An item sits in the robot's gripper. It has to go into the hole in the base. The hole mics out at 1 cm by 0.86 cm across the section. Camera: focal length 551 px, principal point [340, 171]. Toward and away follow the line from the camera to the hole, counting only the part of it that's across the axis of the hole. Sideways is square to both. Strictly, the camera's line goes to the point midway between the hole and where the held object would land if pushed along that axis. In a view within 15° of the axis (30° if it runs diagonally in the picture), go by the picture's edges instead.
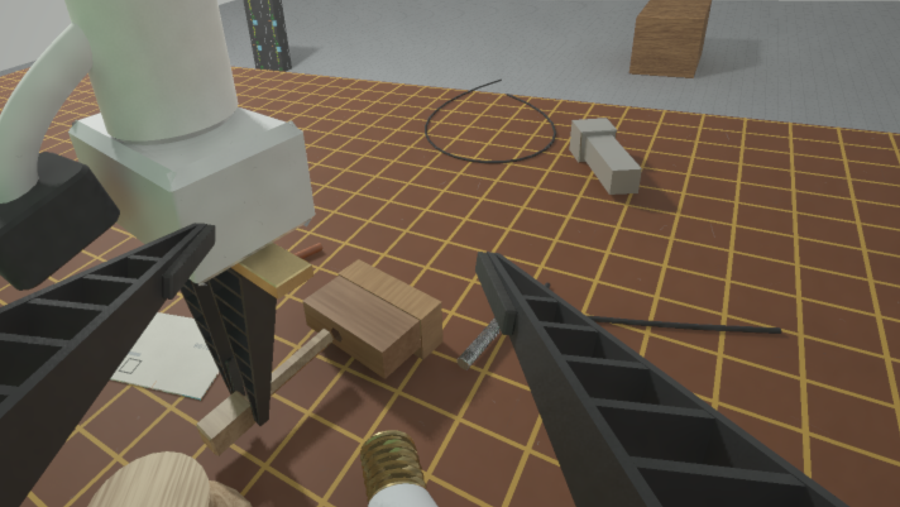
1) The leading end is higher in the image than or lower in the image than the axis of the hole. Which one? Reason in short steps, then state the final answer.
Leading end at [327, 335], hole at [336, 335]
Gap along the axis ≈ 5.1 mm
Pushed straight in, it lands at [334, 330]
Its miss has a component of 4.8 px up in the image
Scale that way ≈ 1.76 px/mm
Offset = 4.8 / 1.76 = 2.7 mm
Final answer: higher

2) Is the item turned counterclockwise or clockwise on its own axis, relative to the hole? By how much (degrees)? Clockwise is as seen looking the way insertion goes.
Can't tell exactly from this view: somewhere between 20° clockwise and 15° counterclockwise. I'd look again from closer, or from another side.
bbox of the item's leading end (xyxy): [322, 329, 333, 342]
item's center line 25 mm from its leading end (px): [295, 363]
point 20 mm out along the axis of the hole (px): [310, 354]
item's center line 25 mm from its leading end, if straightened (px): [294, 361]
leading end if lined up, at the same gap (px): [330, 339]
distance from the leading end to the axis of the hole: 2.8 mm
